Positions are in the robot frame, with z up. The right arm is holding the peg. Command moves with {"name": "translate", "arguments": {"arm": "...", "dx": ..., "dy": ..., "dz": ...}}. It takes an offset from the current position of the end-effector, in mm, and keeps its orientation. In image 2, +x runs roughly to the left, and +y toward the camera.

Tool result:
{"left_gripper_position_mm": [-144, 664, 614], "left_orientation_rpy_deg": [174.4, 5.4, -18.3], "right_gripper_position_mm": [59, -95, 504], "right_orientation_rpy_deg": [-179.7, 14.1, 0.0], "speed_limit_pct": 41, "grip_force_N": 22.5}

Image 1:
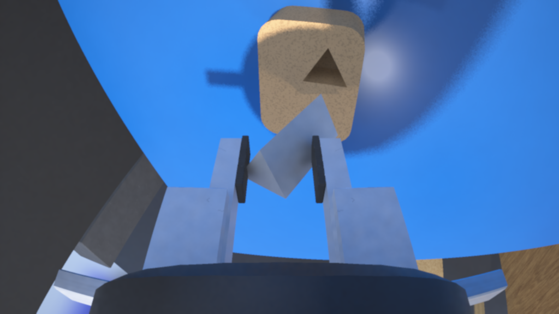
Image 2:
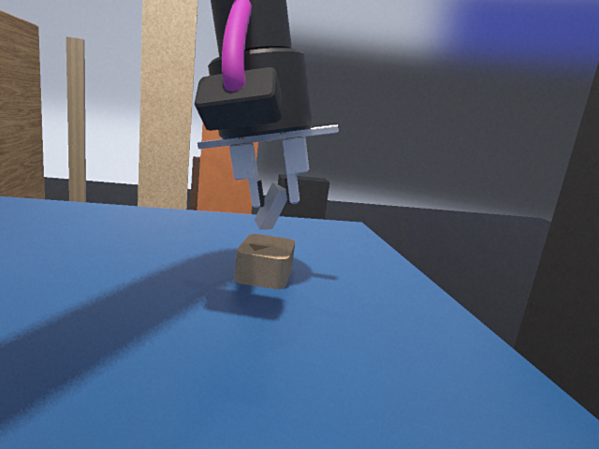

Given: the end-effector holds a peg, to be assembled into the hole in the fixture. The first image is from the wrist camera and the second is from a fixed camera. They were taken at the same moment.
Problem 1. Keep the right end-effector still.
{"name": "translate", "arguments": {"arm": "right", "dx": 0, "dy": 0, "dz": 0}}
